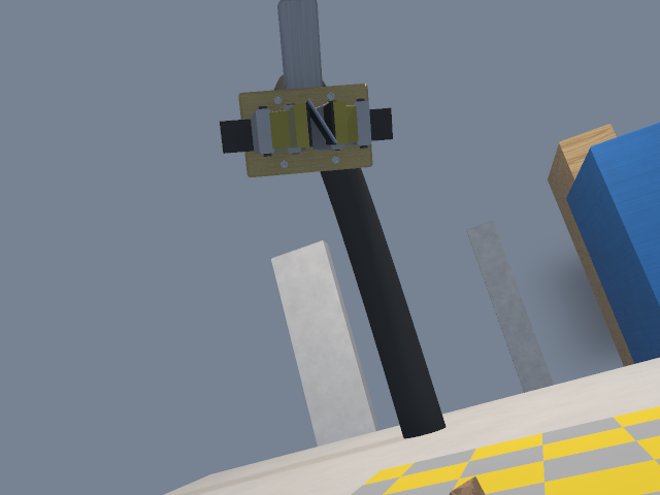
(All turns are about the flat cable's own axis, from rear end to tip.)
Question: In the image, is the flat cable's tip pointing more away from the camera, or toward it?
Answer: Toward
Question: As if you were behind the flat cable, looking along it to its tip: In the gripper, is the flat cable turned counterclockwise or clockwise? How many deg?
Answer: 29° clockwise
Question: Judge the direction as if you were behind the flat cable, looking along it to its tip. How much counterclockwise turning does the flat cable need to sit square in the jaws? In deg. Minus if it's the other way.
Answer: 29
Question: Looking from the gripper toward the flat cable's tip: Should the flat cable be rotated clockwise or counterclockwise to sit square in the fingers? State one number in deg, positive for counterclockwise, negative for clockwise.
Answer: 29
